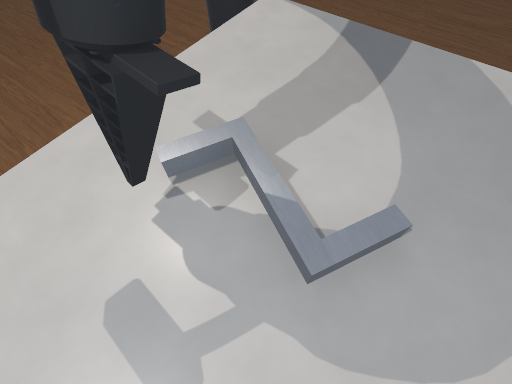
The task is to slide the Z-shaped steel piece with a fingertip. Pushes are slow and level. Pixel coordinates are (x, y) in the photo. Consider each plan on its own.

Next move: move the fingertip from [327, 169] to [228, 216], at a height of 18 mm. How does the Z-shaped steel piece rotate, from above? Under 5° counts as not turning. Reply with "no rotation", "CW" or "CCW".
CW

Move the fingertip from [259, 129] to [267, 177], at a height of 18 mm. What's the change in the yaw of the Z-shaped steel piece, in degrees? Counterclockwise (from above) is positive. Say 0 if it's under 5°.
9

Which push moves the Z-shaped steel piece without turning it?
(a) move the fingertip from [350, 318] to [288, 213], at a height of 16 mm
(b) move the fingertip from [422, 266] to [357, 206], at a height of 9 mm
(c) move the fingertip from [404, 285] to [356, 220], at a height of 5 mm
(a)

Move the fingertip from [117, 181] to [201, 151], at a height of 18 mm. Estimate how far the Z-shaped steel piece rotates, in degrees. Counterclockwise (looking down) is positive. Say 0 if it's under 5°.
-15

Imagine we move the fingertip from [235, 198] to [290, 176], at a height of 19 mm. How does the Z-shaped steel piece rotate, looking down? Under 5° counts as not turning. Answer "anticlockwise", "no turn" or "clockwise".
no turn

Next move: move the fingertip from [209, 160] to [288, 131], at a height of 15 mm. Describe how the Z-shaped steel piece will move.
It slides, and turns clockwise by about 30° (seen from above).

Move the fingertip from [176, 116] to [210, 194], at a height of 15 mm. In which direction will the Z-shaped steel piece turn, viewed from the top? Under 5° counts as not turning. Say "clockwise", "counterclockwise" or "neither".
counterclockwise

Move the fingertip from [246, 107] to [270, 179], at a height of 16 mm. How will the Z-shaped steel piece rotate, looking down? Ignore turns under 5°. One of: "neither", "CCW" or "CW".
CCW

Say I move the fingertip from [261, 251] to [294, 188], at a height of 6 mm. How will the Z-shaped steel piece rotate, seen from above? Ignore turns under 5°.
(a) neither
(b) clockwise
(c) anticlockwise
c
